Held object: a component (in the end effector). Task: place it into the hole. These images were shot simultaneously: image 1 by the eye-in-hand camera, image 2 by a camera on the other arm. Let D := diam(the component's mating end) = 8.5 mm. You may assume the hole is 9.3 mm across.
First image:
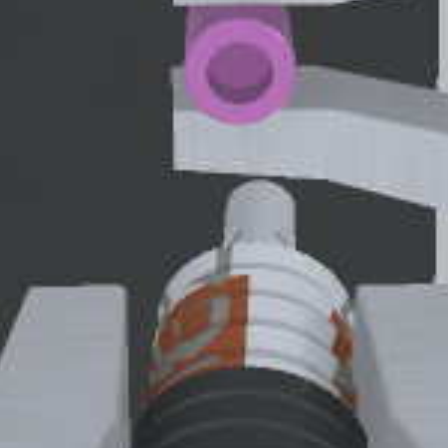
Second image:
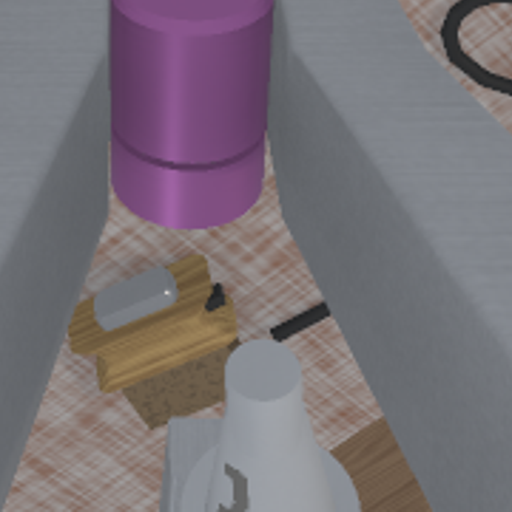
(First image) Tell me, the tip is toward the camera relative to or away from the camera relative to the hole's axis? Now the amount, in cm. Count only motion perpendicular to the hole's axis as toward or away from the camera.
0.89 cm away
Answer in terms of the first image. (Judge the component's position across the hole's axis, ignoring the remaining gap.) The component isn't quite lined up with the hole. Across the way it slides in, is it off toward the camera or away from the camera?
away
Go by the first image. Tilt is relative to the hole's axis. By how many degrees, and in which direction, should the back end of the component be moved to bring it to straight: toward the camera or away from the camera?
5°, toward the camera
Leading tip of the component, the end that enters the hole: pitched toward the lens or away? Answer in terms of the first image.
Toward the lens
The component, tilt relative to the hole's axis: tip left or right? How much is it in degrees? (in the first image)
3° right
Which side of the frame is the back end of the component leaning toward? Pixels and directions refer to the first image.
Left
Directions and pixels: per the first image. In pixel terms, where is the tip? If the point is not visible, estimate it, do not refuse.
(260, 208)
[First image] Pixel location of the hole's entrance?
(239, 73)
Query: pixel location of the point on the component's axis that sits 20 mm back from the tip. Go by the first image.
(256, 301)
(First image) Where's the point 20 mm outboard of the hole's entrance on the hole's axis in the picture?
(242, 129)
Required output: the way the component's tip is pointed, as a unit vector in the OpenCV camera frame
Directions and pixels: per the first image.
[0.09, -0.50, 0.86]
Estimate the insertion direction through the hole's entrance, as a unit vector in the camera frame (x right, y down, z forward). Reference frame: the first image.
[0.04, -0.42, 0.91]
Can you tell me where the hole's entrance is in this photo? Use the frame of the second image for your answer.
(186, 178)
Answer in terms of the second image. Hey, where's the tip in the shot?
(263, 369)
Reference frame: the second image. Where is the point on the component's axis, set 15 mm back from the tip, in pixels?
(267, 457)
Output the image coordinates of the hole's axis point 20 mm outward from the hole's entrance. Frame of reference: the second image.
(183, 321)
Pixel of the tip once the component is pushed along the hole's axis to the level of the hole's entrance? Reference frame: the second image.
(274, 194)
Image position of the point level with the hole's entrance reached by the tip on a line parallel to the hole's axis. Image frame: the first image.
(255, 131)
